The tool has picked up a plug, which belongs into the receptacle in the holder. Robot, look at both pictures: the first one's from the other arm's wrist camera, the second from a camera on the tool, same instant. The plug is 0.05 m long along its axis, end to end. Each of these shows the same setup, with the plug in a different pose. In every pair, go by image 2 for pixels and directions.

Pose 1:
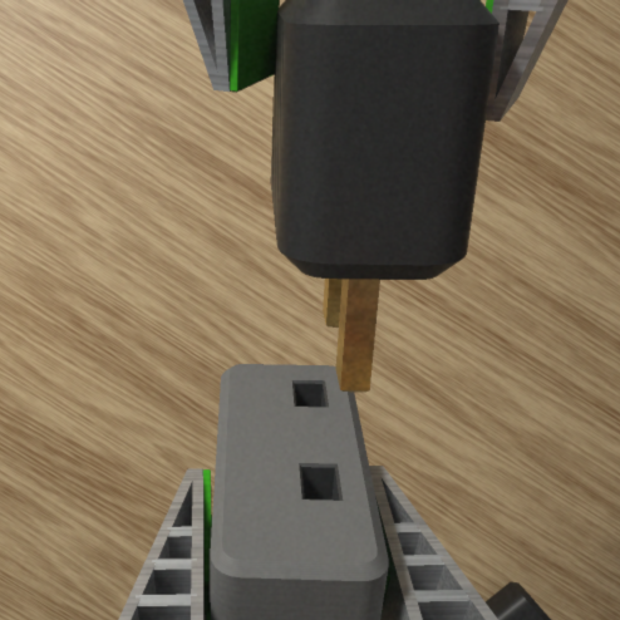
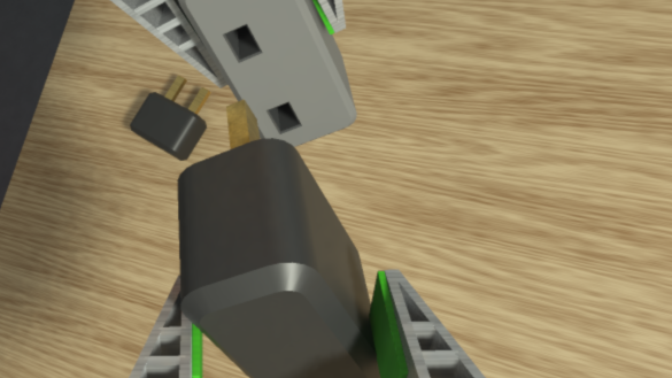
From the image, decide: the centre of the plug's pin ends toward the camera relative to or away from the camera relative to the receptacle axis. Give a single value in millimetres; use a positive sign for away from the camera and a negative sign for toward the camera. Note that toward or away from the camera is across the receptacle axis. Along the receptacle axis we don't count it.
8.2

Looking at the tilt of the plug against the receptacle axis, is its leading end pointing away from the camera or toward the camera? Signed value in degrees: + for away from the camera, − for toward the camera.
-5

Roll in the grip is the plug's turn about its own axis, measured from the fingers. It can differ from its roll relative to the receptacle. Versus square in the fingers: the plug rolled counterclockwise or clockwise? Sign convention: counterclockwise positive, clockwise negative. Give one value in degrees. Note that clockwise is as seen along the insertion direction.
25

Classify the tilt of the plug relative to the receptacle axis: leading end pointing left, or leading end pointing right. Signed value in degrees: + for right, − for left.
-2
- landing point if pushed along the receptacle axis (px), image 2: [260, 113]

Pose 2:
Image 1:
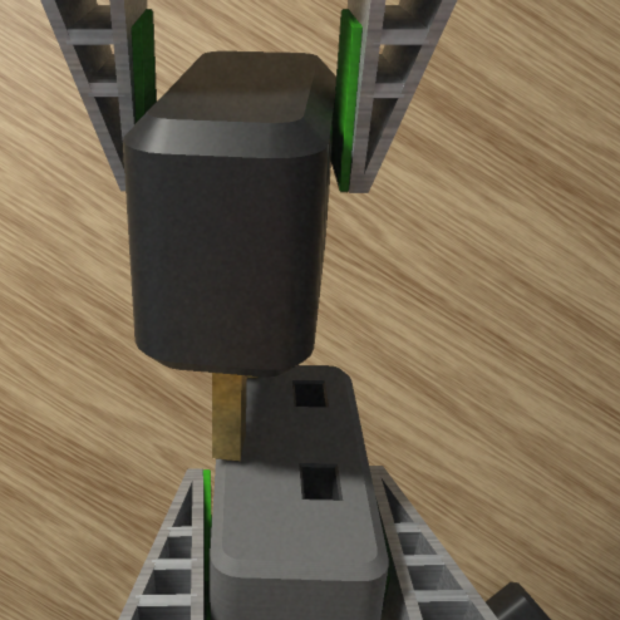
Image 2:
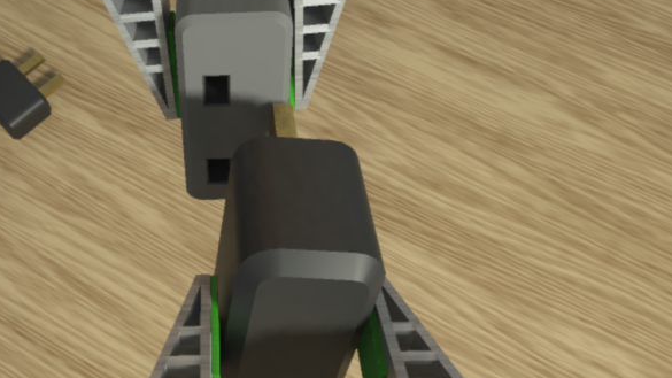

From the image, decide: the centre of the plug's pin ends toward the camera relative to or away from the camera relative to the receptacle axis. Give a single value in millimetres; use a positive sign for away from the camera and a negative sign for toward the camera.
6.4

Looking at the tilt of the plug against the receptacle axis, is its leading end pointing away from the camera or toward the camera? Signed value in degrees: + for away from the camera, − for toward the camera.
0

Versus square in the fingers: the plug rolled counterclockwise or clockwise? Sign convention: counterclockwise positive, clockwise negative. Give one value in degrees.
-7

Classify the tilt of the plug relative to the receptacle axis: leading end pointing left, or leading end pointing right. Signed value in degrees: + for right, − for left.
0
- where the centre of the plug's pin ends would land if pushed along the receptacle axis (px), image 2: [271, 152]
